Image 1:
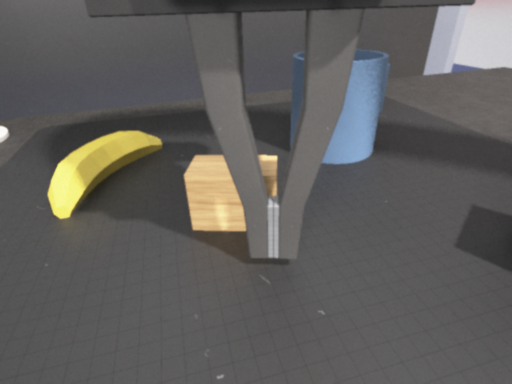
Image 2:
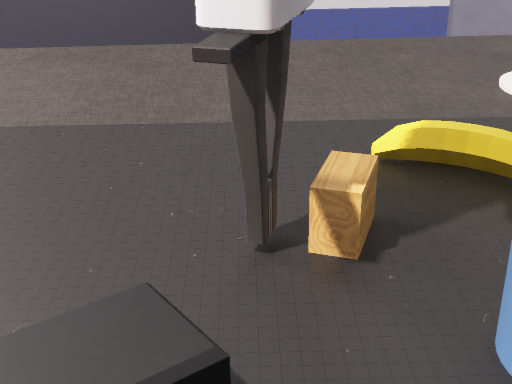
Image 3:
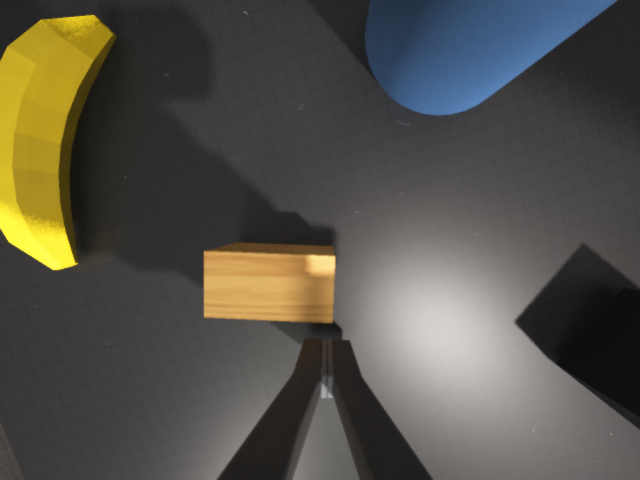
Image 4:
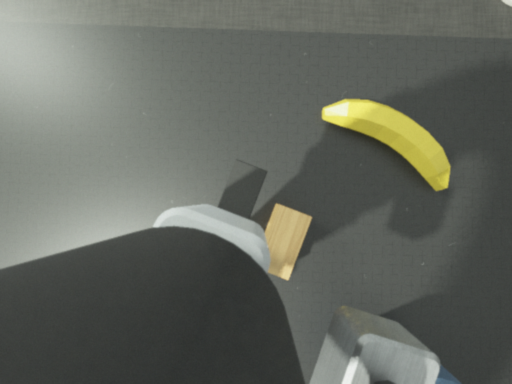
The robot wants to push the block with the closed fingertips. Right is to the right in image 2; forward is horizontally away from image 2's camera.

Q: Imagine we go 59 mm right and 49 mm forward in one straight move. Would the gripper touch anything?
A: Yes.
